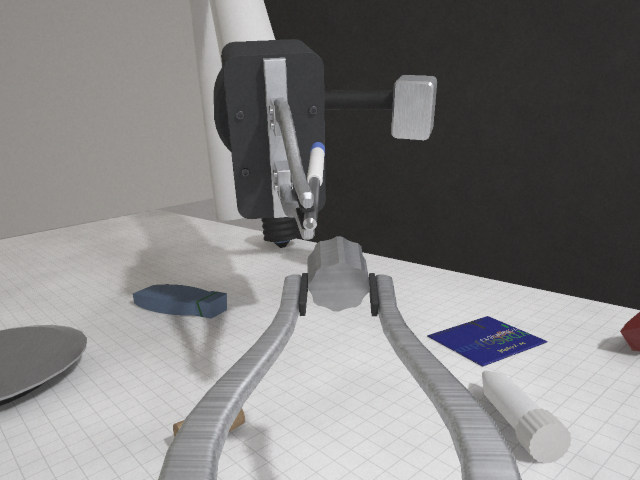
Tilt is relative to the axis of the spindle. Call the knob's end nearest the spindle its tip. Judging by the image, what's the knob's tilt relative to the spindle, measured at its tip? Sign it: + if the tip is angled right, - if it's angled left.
-3.4°
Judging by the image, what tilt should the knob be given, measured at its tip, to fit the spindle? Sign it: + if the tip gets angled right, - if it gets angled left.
3.4°
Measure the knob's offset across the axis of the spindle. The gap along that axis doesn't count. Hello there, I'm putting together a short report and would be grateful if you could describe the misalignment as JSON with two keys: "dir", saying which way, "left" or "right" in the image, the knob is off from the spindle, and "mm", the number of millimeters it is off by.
{"dir": "right", "mm": 11}
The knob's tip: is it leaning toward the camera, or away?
toward
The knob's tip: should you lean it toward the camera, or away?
away
